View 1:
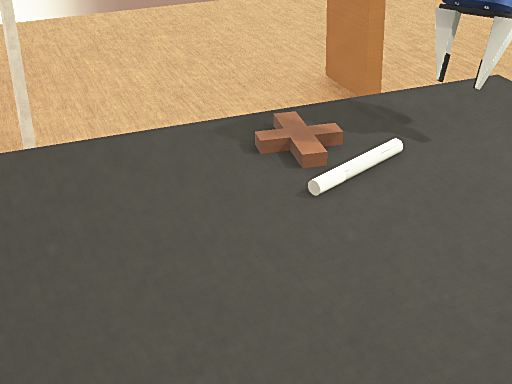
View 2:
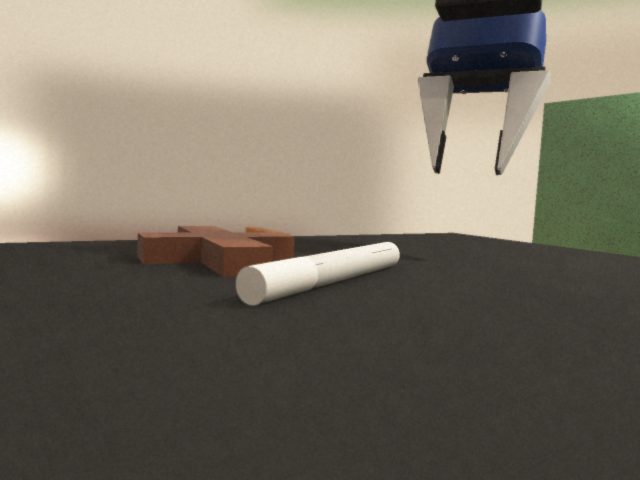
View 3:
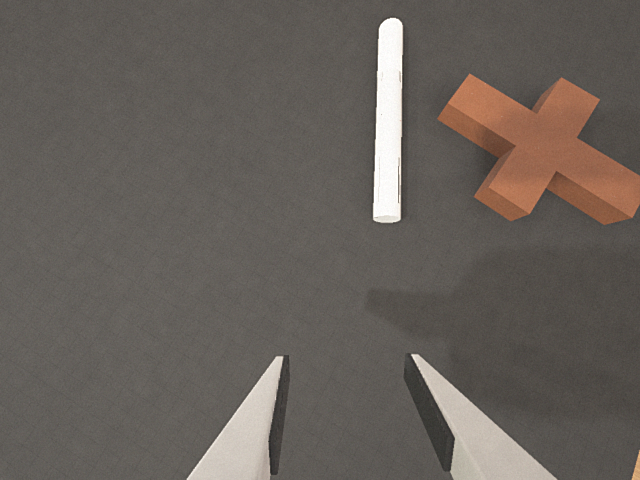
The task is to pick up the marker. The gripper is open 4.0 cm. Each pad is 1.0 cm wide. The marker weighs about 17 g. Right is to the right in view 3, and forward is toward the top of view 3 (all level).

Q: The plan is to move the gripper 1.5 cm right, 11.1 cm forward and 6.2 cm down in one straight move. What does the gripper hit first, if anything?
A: The marker
